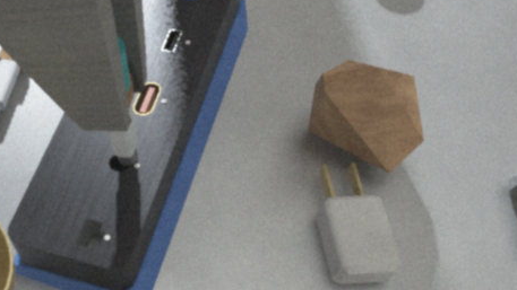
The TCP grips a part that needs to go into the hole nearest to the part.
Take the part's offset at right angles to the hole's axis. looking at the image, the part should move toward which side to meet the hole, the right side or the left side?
the left side
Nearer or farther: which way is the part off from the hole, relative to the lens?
Farther
